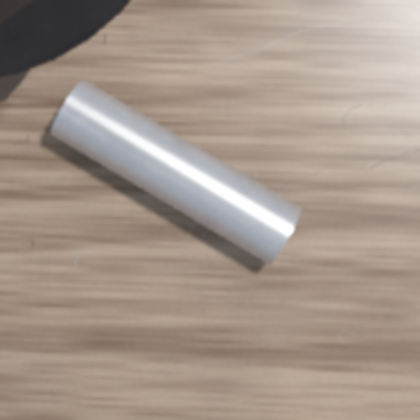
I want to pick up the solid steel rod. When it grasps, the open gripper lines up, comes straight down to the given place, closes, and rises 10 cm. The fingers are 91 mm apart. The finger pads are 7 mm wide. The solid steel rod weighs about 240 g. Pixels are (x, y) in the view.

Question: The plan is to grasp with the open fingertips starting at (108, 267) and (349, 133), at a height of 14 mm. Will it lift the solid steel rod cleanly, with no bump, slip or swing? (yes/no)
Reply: no
